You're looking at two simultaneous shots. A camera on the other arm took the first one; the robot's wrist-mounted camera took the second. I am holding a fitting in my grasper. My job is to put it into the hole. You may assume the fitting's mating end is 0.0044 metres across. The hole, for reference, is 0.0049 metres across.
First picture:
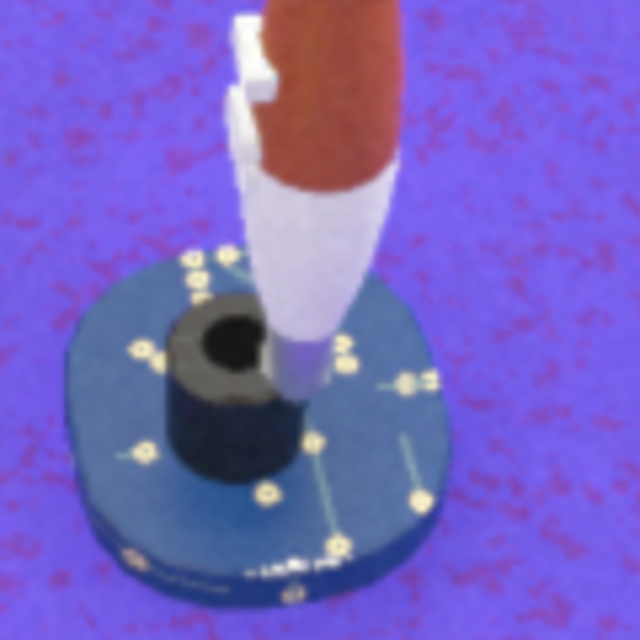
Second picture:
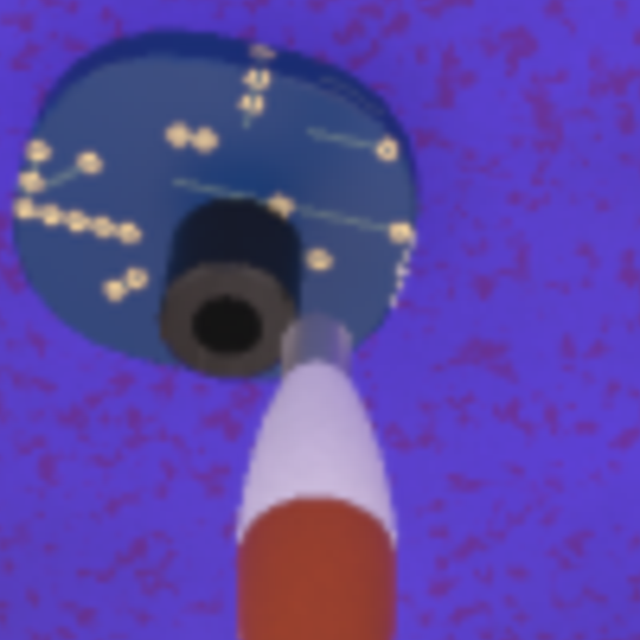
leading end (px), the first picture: x=296, y=389
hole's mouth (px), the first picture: x=237, y=343
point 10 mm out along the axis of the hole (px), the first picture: x=239, y=242
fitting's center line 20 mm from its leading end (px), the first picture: x=315, y=186
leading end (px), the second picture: x=316, y=324
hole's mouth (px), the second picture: x=227, y=326
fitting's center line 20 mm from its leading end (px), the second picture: x=316, y=509
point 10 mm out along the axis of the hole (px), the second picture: x=216, y=413
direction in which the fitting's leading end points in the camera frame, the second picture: [0.03, -0.50, 0.87]
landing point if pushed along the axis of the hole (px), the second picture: x=317, y=311
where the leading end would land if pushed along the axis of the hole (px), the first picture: x=295, y=403
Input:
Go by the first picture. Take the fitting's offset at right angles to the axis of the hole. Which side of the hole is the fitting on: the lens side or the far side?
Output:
the lens side
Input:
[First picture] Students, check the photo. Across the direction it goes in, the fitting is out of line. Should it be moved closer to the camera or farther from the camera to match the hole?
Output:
Farther
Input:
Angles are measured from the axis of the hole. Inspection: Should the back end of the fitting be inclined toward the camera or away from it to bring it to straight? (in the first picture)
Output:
The back end should be inclined 2° away from the camera.
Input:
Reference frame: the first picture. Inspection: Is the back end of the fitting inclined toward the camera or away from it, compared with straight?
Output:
The back end is inclined 2° toward the camera.
